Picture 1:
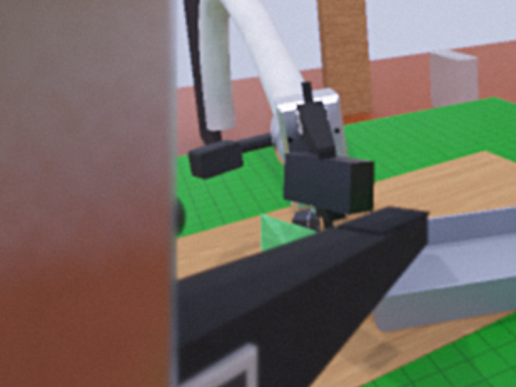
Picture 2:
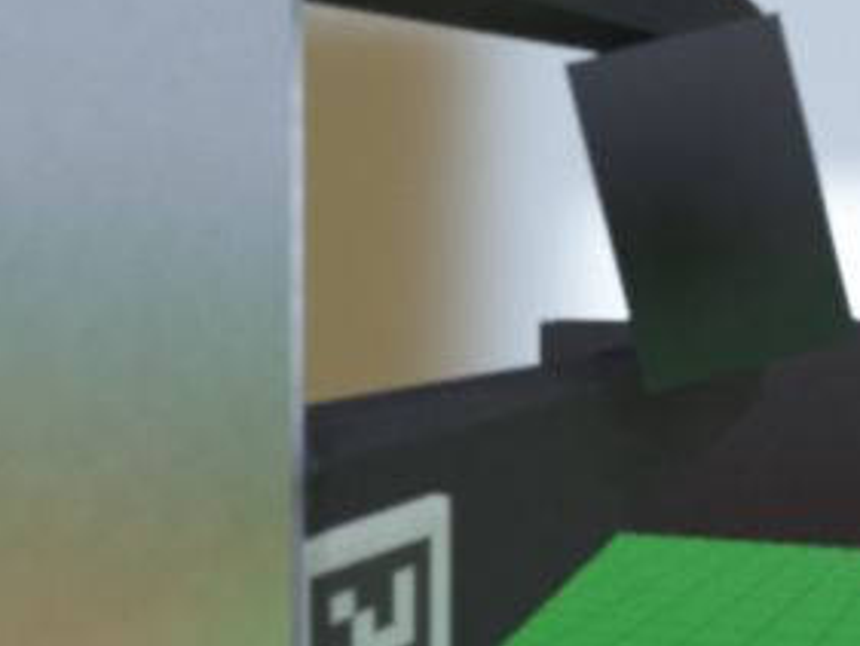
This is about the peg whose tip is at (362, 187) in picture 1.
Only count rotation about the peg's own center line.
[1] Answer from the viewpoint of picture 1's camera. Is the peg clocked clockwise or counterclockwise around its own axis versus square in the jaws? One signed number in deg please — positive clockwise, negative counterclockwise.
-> 14

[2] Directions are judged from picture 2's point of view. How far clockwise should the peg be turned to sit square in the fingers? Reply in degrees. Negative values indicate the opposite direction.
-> 14
